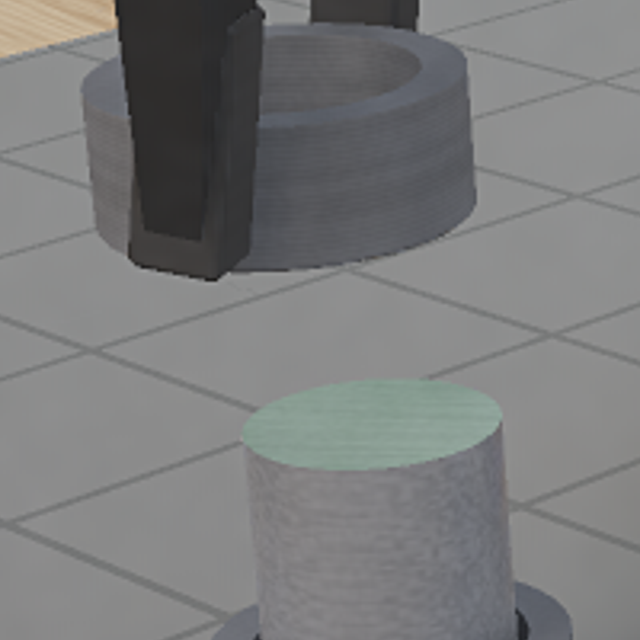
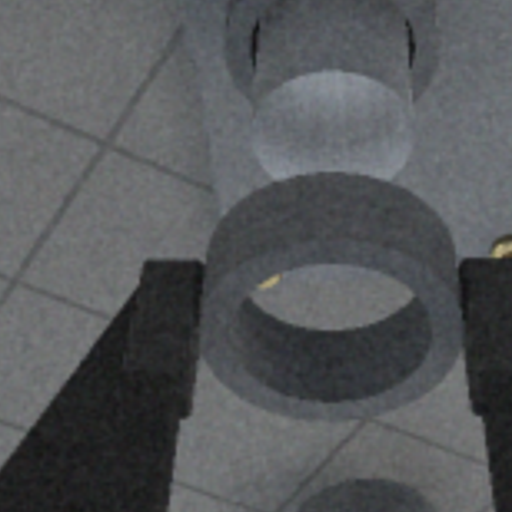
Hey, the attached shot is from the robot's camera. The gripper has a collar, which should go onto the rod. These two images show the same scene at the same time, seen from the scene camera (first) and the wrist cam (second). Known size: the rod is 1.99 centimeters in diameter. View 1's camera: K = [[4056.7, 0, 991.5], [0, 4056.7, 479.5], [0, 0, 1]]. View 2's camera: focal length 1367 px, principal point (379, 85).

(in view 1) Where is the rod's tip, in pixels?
(372, 423)

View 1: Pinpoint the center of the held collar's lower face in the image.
(287, 213)

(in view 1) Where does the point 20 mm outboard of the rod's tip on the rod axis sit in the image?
(351, 174)

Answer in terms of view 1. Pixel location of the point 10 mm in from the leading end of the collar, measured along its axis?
(276, 86)

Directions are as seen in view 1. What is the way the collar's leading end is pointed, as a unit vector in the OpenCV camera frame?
[0.02, 0.93, 0.37]

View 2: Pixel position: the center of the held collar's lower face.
(331, 264)

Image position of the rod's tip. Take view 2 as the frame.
(332, 136)

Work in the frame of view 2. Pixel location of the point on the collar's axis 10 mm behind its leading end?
(331, 329)

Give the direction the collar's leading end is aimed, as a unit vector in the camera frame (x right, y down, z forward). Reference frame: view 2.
[-0.03, -0.60, 0.80]

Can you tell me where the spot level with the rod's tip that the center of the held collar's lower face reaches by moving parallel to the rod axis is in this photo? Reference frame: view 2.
(331, 170)

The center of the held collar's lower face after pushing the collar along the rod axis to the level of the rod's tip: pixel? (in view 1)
(306, 418)

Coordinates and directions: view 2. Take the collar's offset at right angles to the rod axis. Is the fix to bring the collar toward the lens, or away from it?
Toward the lens, 5.4 mm.

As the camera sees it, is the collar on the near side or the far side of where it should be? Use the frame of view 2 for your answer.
the far side

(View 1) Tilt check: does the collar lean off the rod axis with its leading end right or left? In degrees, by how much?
0°
